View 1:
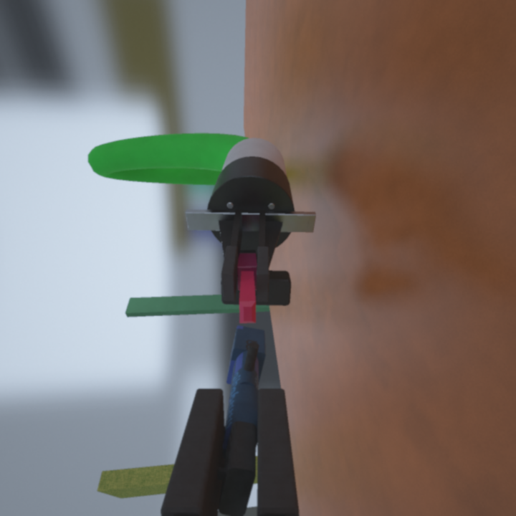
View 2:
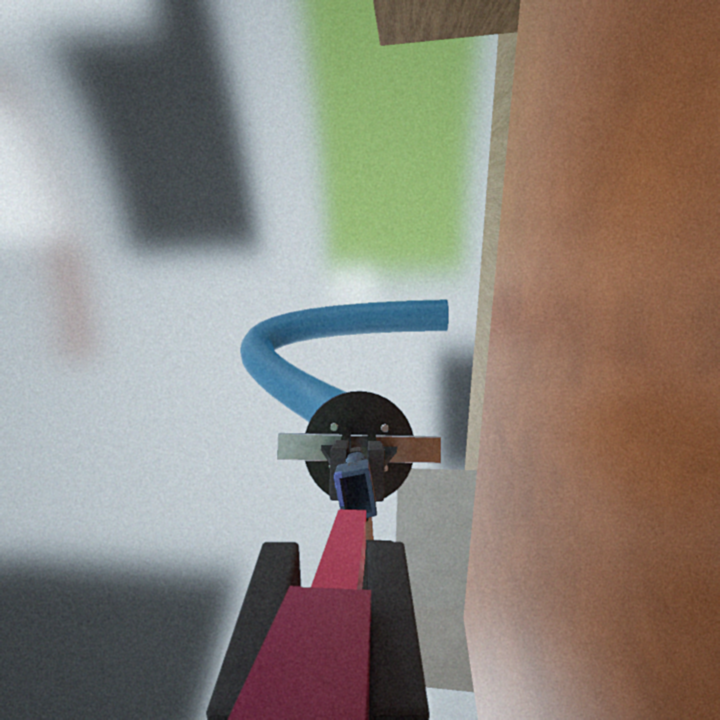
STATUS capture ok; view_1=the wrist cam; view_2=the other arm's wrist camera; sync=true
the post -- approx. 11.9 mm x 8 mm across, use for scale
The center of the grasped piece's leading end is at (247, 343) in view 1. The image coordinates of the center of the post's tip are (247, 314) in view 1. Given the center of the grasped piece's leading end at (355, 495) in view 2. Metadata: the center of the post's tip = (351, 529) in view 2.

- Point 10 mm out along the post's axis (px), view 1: (247, 324)
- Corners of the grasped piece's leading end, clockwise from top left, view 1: (237, 324), (265, 329), (257, 361), (230, 356)
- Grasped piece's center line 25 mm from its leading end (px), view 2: (356, 478)
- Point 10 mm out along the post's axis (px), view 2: (354, 517)
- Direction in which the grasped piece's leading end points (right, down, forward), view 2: [-0.01, -0.09, -1.00]
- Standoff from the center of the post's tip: 17 mm
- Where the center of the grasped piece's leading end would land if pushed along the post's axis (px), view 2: (351, 511)
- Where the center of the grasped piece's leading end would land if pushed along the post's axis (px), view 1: (247, 323)
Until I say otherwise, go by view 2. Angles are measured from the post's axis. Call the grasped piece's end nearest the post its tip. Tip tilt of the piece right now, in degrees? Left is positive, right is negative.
-3°
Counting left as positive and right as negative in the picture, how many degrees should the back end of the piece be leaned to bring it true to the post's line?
-3°
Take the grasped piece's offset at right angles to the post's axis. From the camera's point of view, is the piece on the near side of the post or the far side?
The near side.
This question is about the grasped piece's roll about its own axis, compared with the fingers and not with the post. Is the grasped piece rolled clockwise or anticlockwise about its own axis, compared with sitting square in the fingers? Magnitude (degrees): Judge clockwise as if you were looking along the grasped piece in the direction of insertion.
Clockwise, 12°
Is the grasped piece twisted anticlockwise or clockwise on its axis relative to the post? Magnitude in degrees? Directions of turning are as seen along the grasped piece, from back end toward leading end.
Clockwise, 12°
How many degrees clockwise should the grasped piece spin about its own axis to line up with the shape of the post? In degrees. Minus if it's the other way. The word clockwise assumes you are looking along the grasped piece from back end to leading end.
-12
